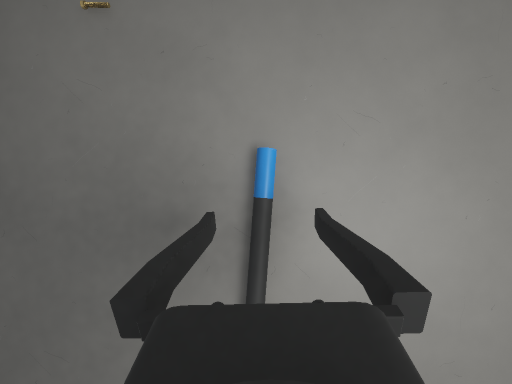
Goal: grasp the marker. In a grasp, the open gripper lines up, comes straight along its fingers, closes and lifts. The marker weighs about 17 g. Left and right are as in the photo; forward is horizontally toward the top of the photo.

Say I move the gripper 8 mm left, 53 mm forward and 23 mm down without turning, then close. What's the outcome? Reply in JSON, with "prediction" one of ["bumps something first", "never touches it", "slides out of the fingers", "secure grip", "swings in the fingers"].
{"prediction": "never touches it"}

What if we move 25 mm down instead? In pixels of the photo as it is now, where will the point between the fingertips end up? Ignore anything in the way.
[264, 215]

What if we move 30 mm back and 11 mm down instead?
[264, 259]

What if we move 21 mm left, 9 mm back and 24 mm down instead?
[238, 227]
